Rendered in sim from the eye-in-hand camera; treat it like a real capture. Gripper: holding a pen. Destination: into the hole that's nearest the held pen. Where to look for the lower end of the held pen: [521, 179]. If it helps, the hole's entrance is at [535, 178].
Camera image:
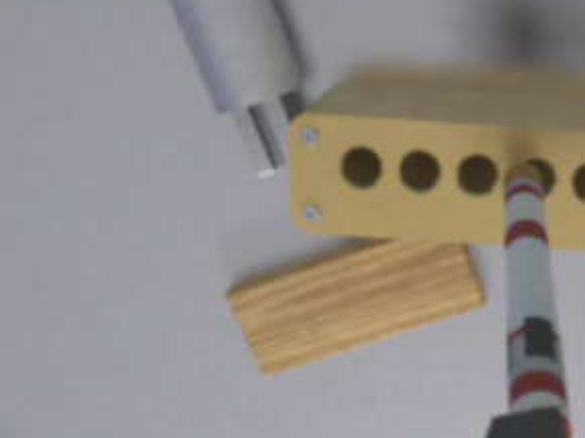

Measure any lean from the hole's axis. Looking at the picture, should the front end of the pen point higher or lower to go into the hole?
lower
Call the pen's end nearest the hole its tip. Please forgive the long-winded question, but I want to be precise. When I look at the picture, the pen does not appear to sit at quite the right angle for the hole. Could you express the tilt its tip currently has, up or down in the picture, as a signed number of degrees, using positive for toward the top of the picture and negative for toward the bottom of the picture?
+5°
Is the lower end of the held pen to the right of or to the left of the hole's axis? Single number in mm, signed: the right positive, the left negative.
-3
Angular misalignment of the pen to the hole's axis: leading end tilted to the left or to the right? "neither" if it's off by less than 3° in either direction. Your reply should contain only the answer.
neither
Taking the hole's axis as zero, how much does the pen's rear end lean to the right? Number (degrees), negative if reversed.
1
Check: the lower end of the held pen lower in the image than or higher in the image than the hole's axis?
higher
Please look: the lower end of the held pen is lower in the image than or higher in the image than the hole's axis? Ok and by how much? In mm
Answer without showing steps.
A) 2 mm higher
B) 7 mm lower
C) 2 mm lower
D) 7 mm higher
A
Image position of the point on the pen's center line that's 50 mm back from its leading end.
[528, 262]
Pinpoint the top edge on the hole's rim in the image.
[535, 158]
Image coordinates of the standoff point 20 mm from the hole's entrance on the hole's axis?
[537, 199]
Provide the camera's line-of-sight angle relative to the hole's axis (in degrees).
14°
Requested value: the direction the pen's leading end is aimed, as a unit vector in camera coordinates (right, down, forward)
[-0.02, -0.47, 0.88]
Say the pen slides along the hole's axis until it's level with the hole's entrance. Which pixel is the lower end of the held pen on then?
[521, 169]
